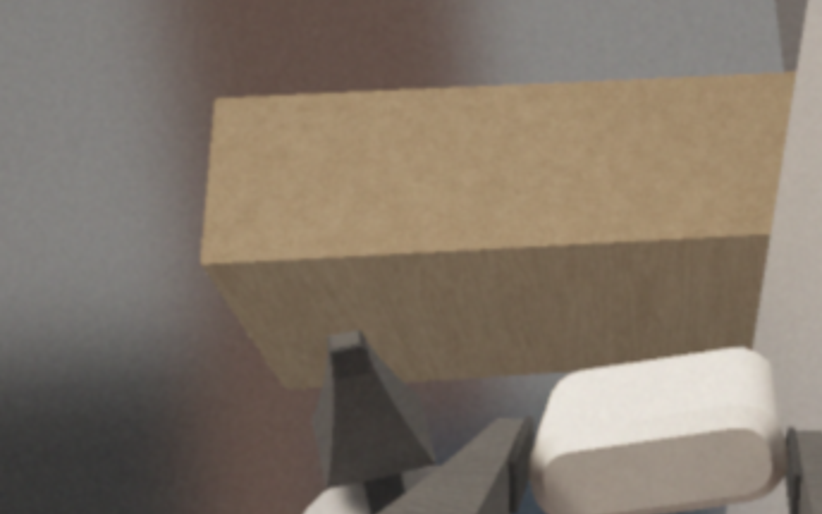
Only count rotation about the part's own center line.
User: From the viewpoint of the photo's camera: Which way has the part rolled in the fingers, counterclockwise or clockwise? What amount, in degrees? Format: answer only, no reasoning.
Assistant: 11 degrees counterclockwise
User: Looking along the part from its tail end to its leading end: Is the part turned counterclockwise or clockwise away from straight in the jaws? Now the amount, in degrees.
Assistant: 11 degrees counterclockwise
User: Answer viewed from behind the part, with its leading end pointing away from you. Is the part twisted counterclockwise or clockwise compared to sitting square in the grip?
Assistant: Counterclockwise
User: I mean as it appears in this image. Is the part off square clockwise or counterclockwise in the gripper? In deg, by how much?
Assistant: 11 degrees counterclockwise
